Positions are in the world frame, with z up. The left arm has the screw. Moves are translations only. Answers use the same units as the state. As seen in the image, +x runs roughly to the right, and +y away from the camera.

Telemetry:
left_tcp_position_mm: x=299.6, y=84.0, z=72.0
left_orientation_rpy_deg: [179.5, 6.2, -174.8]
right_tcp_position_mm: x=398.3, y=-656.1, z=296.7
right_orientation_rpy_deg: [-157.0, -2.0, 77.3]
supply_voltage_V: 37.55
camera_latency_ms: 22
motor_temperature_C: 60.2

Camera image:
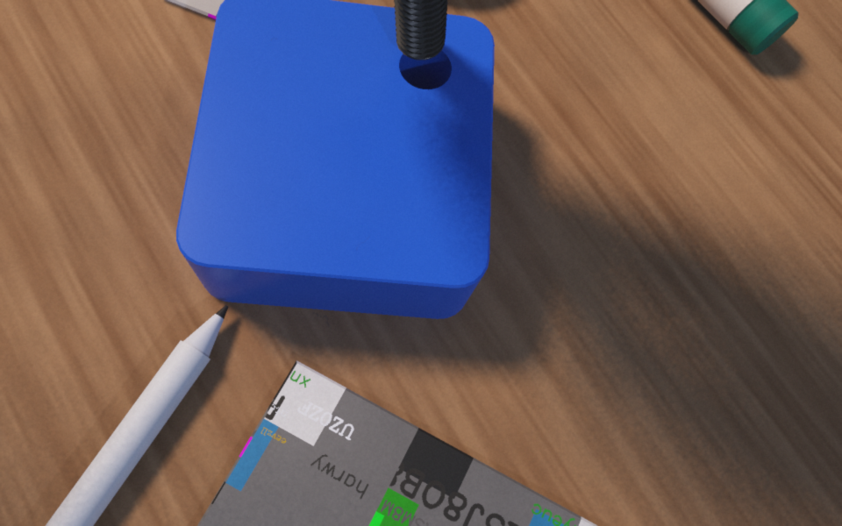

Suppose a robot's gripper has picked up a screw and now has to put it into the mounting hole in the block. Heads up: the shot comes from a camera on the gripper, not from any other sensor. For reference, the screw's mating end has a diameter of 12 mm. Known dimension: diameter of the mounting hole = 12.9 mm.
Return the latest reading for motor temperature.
60.2 C
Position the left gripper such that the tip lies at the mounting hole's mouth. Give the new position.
x=301.5, y=79.9, z=67.7
